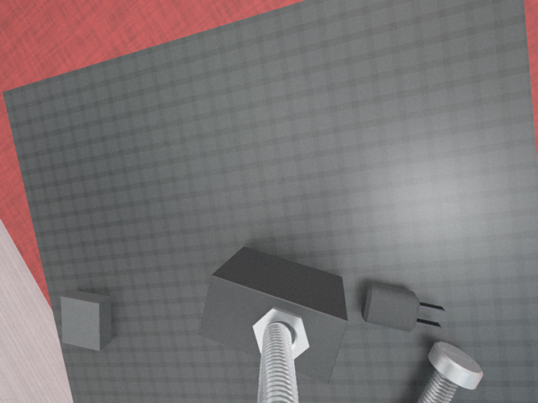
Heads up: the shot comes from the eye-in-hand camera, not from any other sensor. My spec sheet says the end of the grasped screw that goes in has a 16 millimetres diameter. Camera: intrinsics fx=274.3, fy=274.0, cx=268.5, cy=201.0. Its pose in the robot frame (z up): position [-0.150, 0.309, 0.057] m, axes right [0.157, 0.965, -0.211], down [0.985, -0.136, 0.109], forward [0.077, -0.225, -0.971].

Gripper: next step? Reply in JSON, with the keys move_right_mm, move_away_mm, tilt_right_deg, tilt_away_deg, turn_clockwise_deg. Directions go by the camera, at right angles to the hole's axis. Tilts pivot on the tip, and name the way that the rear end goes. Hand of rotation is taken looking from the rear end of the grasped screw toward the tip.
{"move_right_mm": 2.1, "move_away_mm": 2.2, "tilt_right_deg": -9, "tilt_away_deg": 9, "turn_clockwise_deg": 0}

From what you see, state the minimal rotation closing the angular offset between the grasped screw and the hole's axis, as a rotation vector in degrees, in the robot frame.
[12, 4, 0]

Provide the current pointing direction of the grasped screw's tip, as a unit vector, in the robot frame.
[0.07, -0.21, -0.98]
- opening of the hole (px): (280, 336)
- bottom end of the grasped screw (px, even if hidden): (276, 336)
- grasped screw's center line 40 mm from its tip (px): (277, 383)
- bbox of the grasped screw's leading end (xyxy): [264, 323, 289, 348]
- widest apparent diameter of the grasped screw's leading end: 25 px
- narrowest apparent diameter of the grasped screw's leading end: 25 px
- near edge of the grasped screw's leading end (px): (280, 323)
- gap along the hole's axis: 4 mm
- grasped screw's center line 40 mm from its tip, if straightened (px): (259, 391)
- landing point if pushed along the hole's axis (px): (278, 331)
